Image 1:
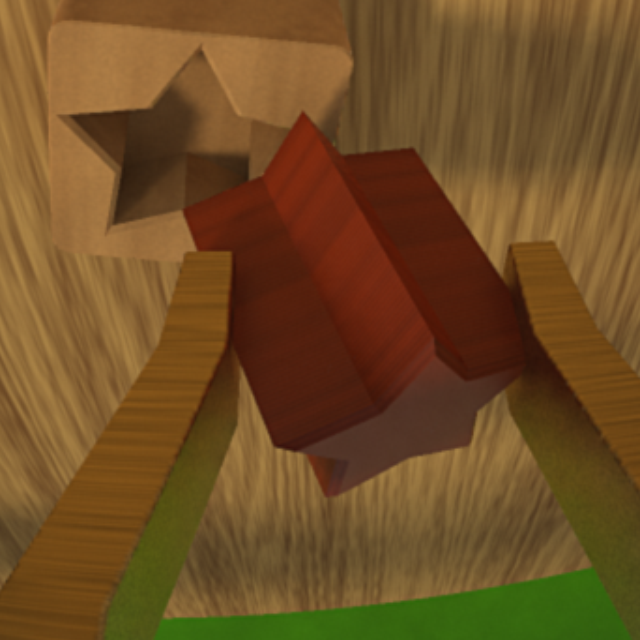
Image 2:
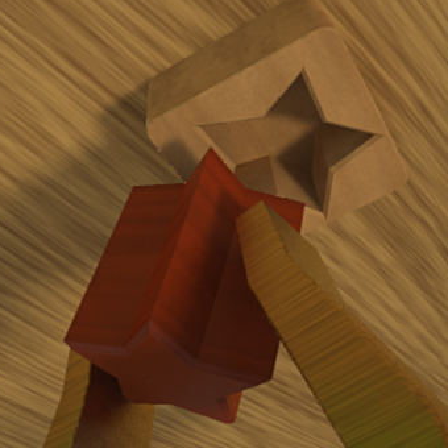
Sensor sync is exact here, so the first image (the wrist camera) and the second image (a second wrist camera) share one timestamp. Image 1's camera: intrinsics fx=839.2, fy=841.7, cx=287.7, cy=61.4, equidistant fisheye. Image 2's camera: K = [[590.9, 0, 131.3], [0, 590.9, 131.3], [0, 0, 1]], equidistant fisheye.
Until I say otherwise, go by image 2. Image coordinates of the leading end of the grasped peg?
(219, 210)
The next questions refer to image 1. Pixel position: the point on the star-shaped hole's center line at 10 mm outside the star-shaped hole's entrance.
(187, 202)
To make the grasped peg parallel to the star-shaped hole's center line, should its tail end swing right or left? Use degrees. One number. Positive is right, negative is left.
-16
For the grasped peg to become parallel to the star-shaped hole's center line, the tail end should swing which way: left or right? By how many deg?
Left, 16°
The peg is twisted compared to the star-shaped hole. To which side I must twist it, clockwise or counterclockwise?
Clockwise
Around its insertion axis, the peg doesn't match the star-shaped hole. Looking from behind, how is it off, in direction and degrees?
Counter-clockwise by 10°
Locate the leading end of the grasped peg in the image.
(299, 200)
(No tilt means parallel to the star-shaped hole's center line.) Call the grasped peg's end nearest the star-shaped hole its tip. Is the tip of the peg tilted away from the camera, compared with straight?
No
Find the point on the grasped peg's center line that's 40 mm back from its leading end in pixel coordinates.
(404, 402)
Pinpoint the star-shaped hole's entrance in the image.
(189, 161)
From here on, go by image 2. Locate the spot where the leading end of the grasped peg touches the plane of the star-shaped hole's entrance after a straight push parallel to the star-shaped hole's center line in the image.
(218, 190)
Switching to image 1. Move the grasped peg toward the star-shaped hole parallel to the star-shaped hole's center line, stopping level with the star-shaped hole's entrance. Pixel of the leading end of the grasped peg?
(295, 171)
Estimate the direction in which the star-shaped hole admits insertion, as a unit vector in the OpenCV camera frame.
[-0.07, -0.54, 0.84]
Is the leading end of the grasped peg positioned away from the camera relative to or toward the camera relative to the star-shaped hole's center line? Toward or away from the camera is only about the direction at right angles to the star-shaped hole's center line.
Away
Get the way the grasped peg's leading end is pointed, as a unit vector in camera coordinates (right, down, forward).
[-0.34, -0.58, 0.74]
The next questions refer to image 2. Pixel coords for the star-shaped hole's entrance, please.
(286, 157)
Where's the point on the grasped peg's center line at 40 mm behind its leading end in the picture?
(171, 364)
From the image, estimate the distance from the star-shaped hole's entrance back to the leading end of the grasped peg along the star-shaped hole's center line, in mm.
7.2 mm
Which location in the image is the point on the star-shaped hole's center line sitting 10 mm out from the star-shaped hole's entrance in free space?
(293, 185)
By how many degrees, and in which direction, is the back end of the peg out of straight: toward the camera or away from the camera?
4°, away from the camera
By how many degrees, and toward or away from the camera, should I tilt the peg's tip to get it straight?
4 degrees, away from the camera.
